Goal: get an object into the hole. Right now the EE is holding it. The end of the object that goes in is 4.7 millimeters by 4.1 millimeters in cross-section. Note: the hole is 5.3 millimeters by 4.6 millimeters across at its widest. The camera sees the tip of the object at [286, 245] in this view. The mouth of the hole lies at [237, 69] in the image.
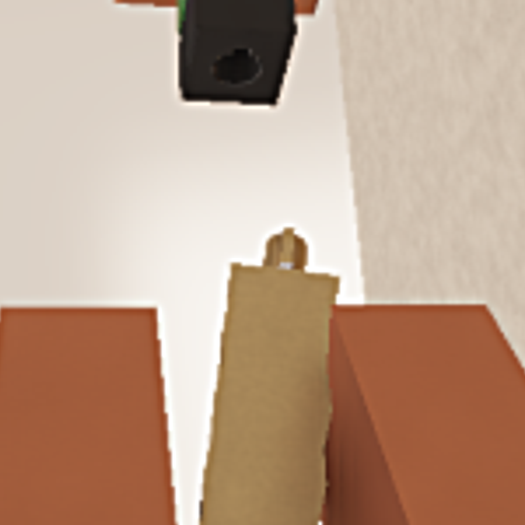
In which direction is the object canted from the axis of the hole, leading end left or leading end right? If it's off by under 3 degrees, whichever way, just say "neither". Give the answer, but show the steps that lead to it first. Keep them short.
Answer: Leading end at [286, 245]
20 mm back along its center line: [268, 424]
If it were straight, that would be at [300, 436]
The difference has a component of 31.2 px left
At about 11.7 px/mm, that's 31.2 / 11.7 = 2.7 mm
Its back end leans asin(2.7 / 20) = 8° that way, so its leading end points right
Answer: Right

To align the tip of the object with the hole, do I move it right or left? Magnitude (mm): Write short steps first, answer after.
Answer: Leading end at [286, 245], hole at [237, 69]
Gap along the axis ≈ 20.9 mm
Pushed straight in, it lands at [274, 72]
Its miss has a component of 36.8 px right
Scale that way ≈ 10.07 px/mm
Offset = 36.8 / 10.07 = 3.7 mm
Answer: 3.7 mm left

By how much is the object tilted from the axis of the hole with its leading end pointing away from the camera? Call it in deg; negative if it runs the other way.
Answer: 6

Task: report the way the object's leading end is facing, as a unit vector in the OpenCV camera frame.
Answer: [0.13, -0.77, 0.62]

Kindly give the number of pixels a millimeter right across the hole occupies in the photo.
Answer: 10.1

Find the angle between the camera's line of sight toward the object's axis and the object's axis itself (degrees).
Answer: 50
